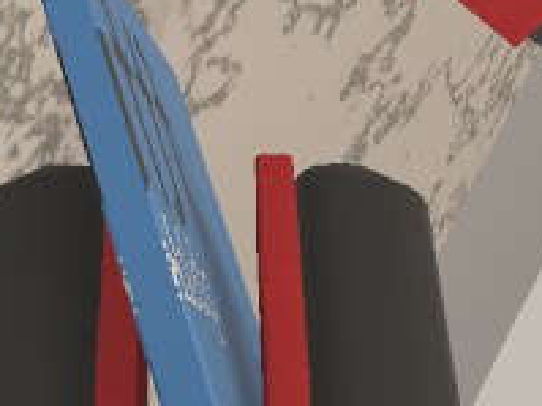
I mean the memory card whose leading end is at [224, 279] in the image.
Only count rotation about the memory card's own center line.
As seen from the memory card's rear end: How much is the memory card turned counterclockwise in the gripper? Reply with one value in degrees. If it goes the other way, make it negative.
+17
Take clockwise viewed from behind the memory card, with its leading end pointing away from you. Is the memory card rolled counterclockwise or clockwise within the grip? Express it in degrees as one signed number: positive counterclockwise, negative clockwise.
+17
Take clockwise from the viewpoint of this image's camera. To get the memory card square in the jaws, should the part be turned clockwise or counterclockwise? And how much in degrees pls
17° clockwise
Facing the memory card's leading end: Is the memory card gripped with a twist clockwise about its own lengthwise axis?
Yes
